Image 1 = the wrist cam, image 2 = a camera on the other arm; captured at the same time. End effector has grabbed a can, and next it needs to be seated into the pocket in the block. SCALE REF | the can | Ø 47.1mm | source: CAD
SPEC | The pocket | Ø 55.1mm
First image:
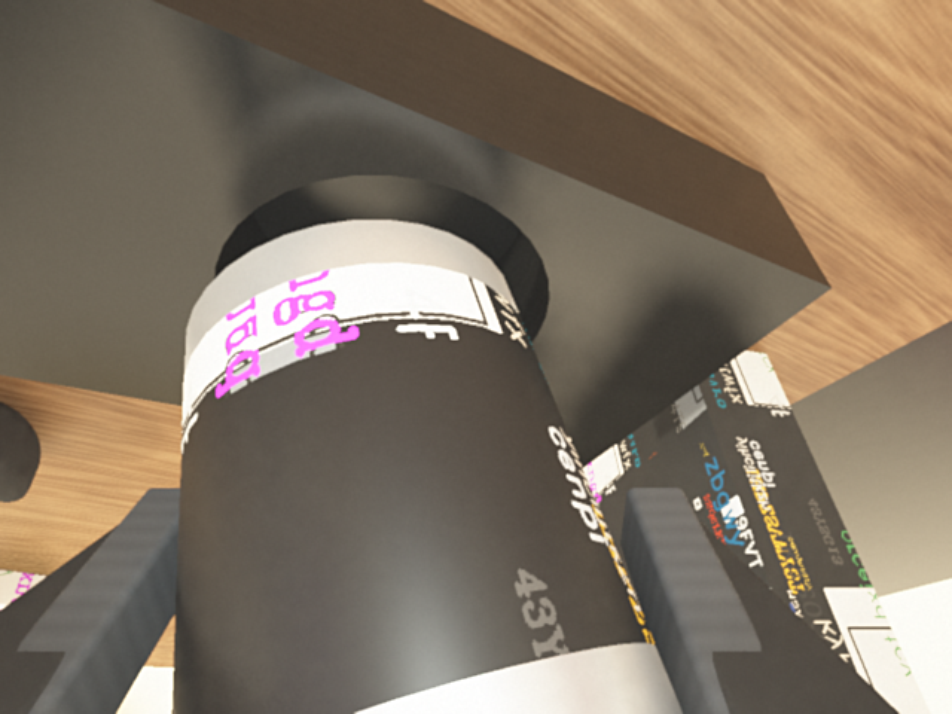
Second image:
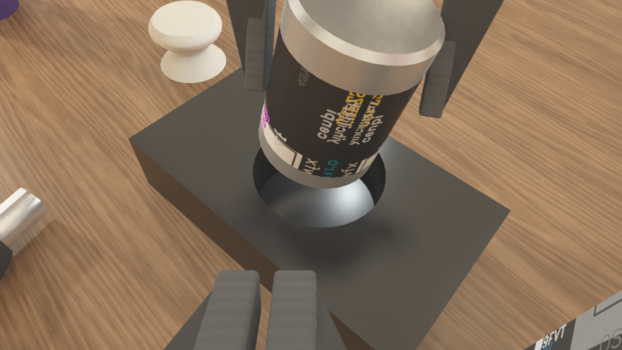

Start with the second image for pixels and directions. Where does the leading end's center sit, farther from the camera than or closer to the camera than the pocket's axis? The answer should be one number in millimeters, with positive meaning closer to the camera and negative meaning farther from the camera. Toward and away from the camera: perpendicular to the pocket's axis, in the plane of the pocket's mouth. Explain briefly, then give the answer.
The second image: leading end at (316, 141), pocket at (319, 169)
The first image: leading end at (359, 336), pocket at (388, 312)
Let g be the gap along the axis, d the offset away from the second image's camera, and s the offset to the right in the second image
s ≈ -2.3 mm
In the second image it looks 11.1 mm out along the axis: 0.62 g + 0.79 d + 0.01 s = 11.1
In the first image it looks 3.7 mm out along the axis: 0.75 g - 0.63 d - 0.2 s = 3.7
Solving: g = 9.7 mm, d = 6.4 mm
Answer: -6.4
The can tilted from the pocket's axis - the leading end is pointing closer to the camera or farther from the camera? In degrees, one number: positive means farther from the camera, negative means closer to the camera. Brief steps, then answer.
If it were straight, the can would be seen about 42° from end-on
It's seen about 41° from end-on
Its tail end leans 42 - 41 = 1° closer to the camera, so its leading end points farther from the camera
Answer: 1
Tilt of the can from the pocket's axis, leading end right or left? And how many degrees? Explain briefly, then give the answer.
Leading end at (316, 141)
50 mm back along its center line: (354, 42)
If it were straight, that would be at (324, 34)
The difference has a component of 30.8 px right
At about 3.24 px/mm, that's 30.8 / 3.24 = 9.5 mm
Its tail end leans asin(9.5 / 50) = 11° that way, so its leading end points left
Answer: 11 degrees left
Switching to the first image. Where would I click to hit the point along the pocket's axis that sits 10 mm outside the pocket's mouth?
(386, 359)
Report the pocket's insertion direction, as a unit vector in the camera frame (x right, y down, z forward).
[-0.07, -0.80, 0.60]
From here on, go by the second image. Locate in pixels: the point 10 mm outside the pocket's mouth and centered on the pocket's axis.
(321, 153)
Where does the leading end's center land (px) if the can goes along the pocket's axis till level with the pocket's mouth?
(315, 156)
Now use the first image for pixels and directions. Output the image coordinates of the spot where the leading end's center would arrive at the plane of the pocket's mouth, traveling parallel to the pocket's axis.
(362, 289)
